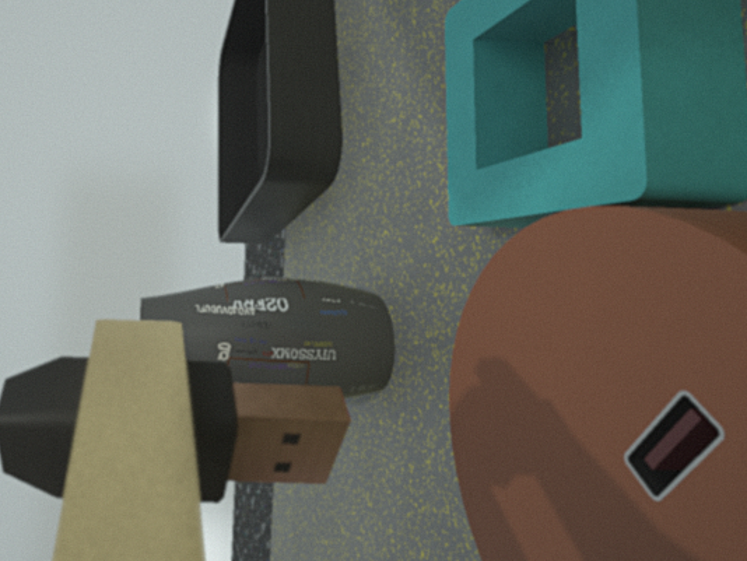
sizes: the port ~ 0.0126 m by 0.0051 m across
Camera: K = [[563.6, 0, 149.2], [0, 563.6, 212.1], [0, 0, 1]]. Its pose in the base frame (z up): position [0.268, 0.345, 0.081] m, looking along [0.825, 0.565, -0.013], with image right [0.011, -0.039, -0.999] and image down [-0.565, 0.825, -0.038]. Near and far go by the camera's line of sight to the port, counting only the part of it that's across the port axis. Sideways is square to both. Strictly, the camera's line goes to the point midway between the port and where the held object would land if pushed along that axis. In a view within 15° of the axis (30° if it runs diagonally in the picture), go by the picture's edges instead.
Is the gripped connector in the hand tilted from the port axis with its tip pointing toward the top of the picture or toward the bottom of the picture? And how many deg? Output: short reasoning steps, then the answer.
Tip at [333, 436]
30 mm back along its center line: [64, 427]
If it were straight, that would be at [64, 427]
The difference has a component of 0.1 px toward the bottom of the picture
At about 9.68 px/mm, that's 0.1 / 9.68 = 0.0 mm
Its rear end leans asin(0.0 / 30) = 0° that way
Answer: 0°
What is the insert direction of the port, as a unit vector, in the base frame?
[0.00, 0.00, -1.00]
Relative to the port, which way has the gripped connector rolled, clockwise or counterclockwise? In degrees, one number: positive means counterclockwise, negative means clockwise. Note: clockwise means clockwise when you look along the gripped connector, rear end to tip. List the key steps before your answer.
Across its tip, its midline runs from [328, 419] to [339, 455]
Matched to the port, that would run from [328, 419] to [339, 455]
So it's rolled about 0°
Answer: 0
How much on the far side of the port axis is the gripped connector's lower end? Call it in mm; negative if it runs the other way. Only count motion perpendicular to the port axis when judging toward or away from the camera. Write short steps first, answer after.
Tip at [333, 436], port at [670, 447]
Gap along the axis ≈ 38.1 mm
Pushed straight in, it lands at [670, 447]
Its miss has a component of 0.1 px to the near side
Scale that way ≈ 7.89 px/mm
Offset = 0.1 / 7.89 = 0.0 mm
Answer: 0.0
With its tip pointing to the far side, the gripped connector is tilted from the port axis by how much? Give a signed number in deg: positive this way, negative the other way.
0
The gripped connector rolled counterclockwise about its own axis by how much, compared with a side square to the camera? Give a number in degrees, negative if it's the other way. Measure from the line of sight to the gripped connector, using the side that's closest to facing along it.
34
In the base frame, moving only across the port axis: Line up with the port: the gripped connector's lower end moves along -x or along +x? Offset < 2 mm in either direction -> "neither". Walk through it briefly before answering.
Move toward the bottom of the picture ≈ -0.1 mm, along [-0.82, 0.57, 0.00]
Move to the far side ≈ 0.0 mm, along [0.57, 0.82, 0.00]
x: -0.1 × -0.82 + 0.0 × 0.57 = 0.1 mm
Answer: neither
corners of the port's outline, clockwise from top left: [684, 392], [723, 433], [656, 499], [625, 458]
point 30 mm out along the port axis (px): [405, 438]
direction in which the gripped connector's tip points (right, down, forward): [1.00, 0.04, 0.02]
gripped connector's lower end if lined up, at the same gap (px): [333, 435]
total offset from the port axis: 0.1 mm
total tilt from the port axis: 0°
